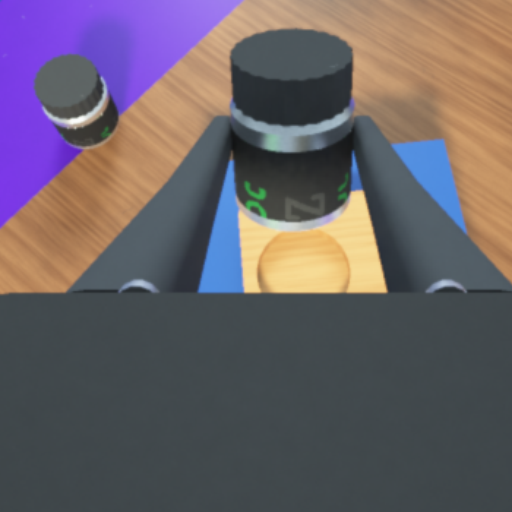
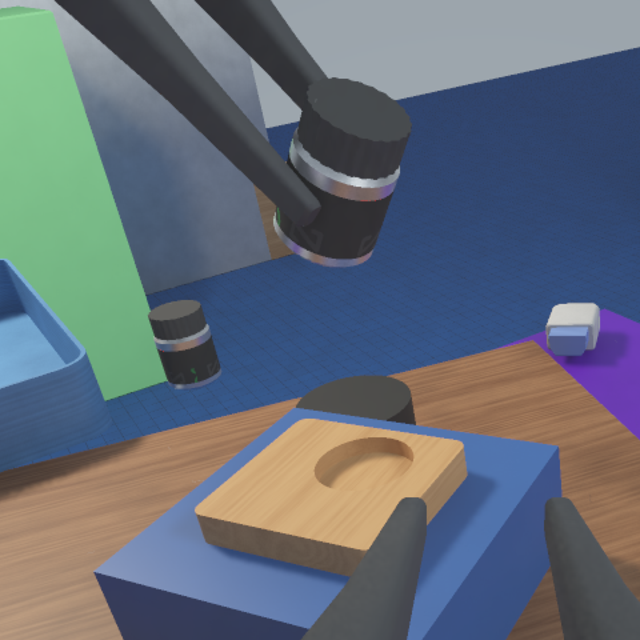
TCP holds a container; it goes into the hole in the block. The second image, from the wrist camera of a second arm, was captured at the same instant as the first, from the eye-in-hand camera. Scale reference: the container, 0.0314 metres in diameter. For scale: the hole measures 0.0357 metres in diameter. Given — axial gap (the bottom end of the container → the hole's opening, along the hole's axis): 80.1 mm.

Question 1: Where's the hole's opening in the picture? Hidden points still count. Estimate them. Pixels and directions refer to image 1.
(303, 271)

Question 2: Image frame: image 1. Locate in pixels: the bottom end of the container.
(293, 199)

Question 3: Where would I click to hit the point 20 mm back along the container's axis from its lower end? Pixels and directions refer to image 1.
(292, 137)

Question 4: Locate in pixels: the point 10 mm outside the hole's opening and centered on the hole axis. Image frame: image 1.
(303, 264)

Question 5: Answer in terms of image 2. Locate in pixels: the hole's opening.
(364, 462)

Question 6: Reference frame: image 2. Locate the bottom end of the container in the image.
(323, 238)

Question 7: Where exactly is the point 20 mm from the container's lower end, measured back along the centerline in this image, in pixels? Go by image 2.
(338, 183)

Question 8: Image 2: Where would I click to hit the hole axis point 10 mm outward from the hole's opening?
(359, 438)

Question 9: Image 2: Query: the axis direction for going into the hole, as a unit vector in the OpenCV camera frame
[0.10, 0.83, 0.54]

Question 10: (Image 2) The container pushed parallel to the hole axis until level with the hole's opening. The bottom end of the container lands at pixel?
(367, 456)

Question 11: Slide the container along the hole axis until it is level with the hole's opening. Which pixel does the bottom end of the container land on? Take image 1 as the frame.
(292, 275)

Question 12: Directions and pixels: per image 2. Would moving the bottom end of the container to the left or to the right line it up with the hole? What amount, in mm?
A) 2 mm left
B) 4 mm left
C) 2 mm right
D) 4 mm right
A

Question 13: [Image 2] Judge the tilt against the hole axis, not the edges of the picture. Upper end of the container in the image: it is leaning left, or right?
right

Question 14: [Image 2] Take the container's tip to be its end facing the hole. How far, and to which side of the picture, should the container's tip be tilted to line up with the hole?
22° to the right

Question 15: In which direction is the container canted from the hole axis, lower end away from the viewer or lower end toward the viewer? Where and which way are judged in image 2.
away

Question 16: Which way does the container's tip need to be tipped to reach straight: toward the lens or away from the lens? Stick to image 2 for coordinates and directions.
Toward the lens, by 22°.

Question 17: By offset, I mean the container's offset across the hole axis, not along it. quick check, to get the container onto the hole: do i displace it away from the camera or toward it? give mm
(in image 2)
toward the camera, 4 mm
